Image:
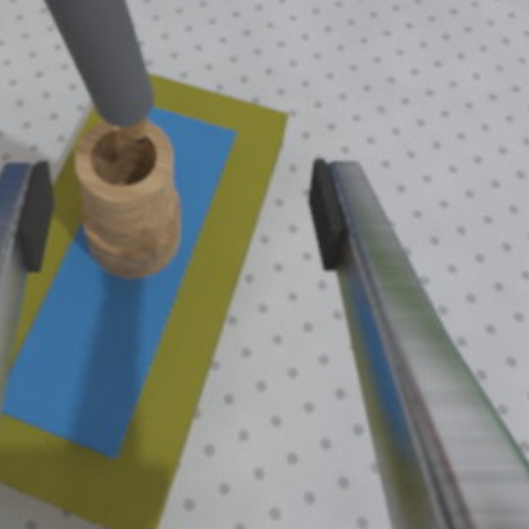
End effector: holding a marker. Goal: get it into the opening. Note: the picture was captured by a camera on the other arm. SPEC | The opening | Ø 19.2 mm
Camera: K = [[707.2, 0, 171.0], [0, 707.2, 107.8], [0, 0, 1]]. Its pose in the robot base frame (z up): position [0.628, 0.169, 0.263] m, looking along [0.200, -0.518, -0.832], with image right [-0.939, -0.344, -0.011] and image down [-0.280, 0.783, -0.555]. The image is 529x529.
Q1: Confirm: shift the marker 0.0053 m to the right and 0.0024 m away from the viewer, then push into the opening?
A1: Not yet. That move goes the wrong way. Swing the marker's tail end 7° to the right and 6° away from the viewer, pivoting on its lower end. Shift the marker 0.0053 m to the left and 0.0024 m away from the viewer. Then push it straight in.

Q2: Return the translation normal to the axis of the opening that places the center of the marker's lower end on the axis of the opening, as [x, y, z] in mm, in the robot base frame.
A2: [5.8, 0.3, 0.0]

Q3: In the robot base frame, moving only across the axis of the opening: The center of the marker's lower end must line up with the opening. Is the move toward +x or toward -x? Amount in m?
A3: 0.0058 m +x

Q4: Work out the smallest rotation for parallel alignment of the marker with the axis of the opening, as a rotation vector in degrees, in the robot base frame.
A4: [9, -3, 0]

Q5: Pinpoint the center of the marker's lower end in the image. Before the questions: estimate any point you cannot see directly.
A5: [141, 141]

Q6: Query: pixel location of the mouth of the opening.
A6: [123, 156]

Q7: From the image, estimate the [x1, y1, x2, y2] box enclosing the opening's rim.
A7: [90, 128, 157, 186]

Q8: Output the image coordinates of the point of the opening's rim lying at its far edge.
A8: [120, 128]

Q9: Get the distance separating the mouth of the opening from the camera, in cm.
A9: 20.4 cm

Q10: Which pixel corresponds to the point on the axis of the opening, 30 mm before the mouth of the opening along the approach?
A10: [115, 97]

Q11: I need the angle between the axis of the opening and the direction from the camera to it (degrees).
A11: 30

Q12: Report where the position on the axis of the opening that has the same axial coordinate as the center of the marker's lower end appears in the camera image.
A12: [121, 136]

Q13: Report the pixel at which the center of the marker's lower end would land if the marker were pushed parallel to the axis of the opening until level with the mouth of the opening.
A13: [142, 161]

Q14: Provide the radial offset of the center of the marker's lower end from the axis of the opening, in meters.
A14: 0.0058

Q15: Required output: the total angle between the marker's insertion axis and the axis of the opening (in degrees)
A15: 9
